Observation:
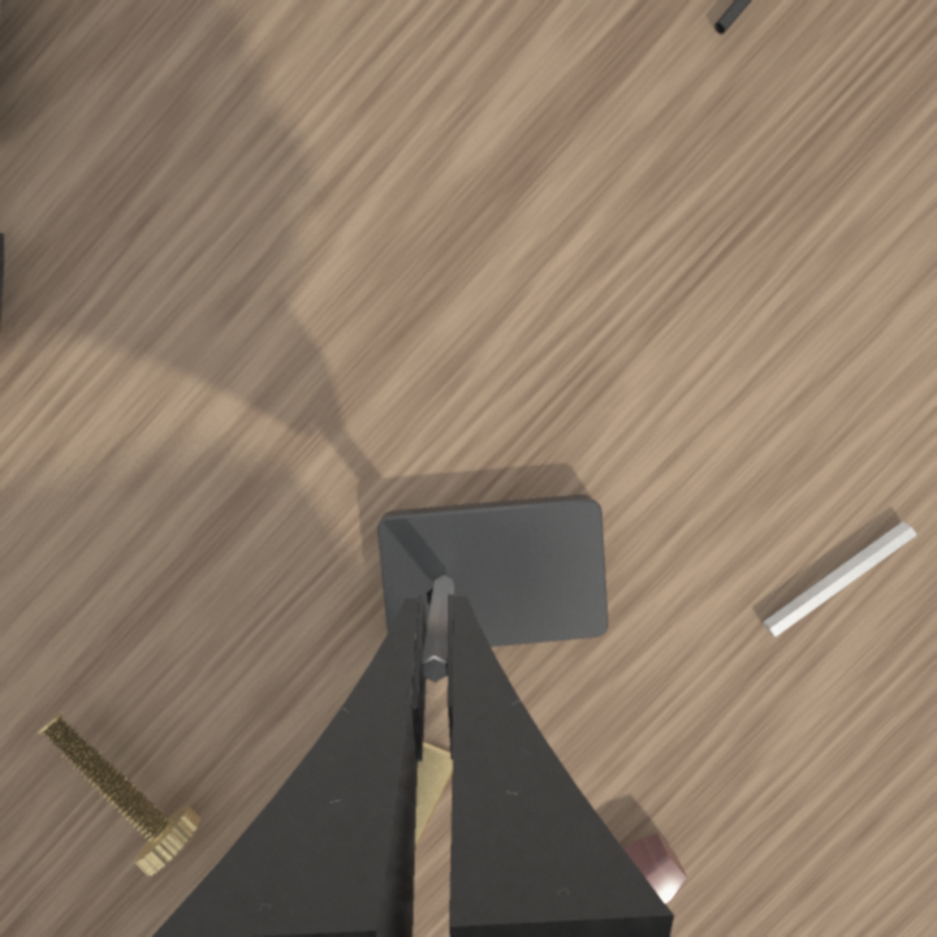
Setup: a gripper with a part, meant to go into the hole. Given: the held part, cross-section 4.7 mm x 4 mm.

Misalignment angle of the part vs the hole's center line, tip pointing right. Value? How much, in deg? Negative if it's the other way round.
1.9
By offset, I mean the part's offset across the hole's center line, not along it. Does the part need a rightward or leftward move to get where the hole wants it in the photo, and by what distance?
Leftward, 1.6 mm
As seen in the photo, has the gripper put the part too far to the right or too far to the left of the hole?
It has put it too far to the right.
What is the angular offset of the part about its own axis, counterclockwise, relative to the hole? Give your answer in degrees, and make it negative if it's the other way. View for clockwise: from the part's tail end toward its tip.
-2.4
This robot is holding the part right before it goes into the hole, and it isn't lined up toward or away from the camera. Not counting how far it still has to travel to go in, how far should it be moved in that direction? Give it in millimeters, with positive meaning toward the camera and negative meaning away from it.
-3.5 mm
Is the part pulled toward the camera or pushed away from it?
pulled
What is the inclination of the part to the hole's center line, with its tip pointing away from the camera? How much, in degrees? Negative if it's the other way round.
-1.0
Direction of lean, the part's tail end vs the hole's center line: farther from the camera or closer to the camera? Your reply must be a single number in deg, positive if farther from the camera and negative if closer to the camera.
1.0
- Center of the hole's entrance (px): (436, 597)
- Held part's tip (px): (444, 584)
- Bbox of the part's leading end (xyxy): [435, 575, 453, 594]
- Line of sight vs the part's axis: 18.8°
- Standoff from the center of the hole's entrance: 1.7 mm
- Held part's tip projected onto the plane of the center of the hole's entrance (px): (444, 582)
